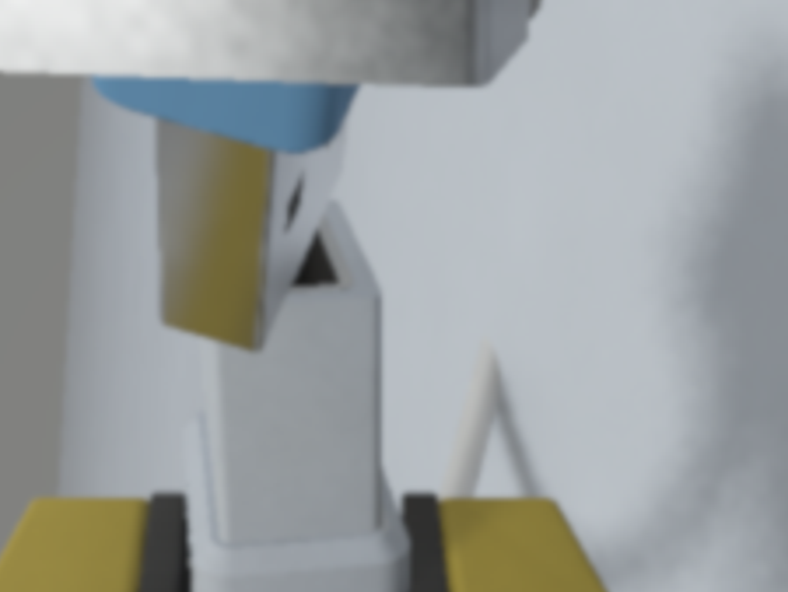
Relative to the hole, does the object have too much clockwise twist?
Yes.
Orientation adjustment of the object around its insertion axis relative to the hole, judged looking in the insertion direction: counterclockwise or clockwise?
counterclockwise
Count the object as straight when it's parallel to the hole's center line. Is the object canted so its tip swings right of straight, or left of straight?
Left
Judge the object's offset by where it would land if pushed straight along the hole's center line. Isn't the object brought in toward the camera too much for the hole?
Yes
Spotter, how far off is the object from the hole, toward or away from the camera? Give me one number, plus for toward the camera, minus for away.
+10.6 mm
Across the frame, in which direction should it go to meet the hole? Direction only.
right
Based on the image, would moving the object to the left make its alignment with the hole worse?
Yes
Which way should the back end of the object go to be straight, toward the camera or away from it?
Away from the camera, by 27°.
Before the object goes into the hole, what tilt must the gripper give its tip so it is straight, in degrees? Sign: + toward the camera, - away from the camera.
+27°
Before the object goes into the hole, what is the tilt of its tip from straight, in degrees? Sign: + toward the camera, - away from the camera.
-27°
